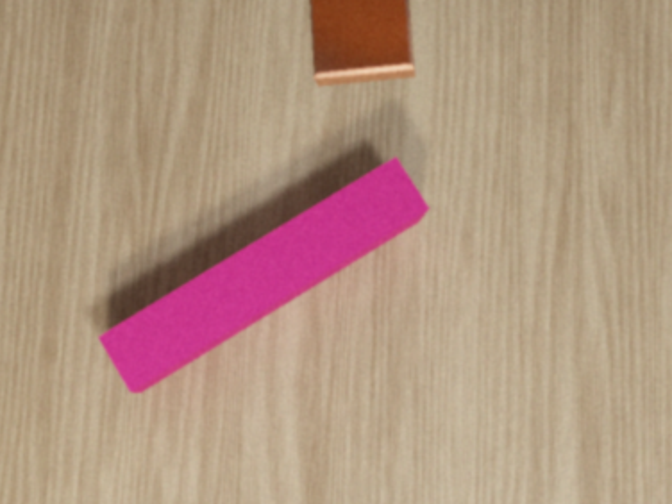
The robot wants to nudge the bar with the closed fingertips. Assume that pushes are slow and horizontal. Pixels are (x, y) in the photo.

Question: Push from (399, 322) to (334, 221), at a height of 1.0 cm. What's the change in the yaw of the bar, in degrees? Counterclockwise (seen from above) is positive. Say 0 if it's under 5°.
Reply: 24
